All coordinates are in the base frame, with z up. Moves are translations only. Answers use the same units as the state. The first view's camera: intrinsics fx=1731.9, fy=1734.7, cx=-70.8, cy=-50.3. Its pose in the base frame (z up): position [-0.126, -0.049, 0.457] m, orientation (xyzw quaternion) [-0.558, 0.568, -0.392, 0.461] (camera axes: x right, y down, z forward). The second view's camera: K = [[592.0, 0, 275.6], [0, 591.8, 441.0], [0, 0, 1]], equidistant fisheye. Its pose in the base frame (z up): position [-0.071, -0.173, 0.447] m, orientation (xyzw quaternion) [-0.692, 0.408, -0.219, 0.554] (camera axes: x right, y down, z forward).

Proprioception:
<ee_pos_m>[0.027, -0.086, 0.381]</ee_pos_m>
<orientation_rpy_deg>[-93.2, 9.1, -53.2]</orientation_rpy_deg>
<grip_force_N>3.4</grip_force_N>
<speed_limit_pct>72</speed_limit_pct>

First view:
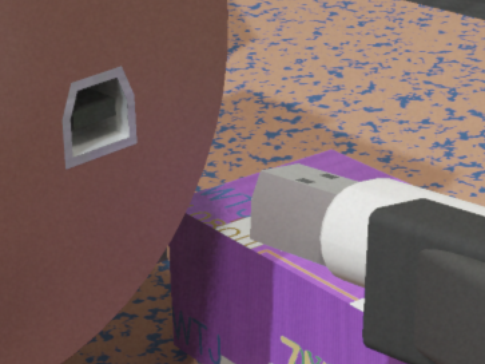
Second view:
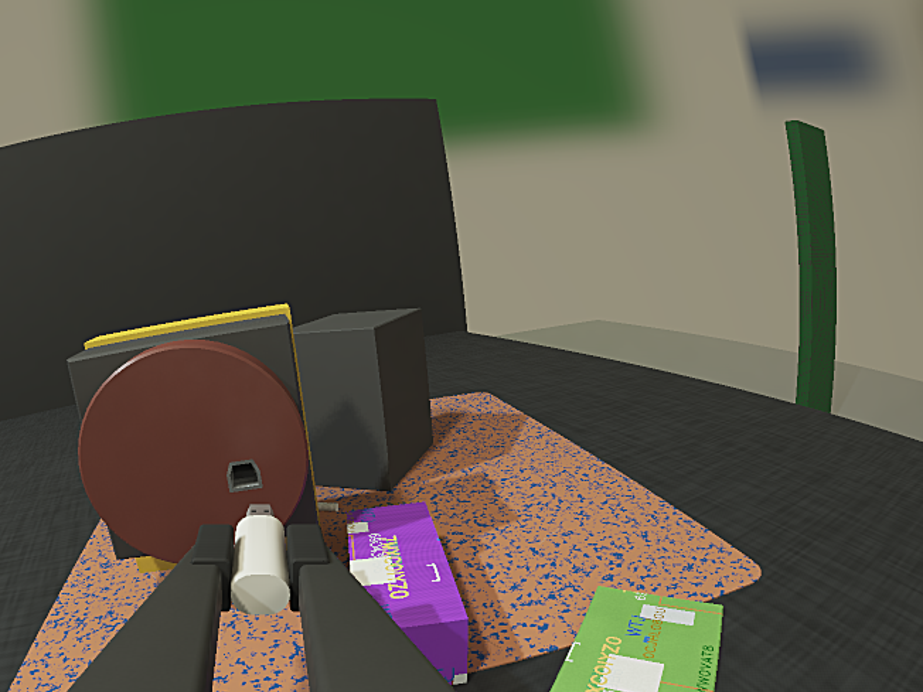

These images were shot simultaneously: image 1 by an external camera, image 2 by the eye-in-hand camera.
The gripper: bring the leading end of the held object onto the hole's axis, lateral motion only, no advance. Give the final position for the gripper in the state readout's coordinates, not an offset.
[0.024, -0.083, 0.385]
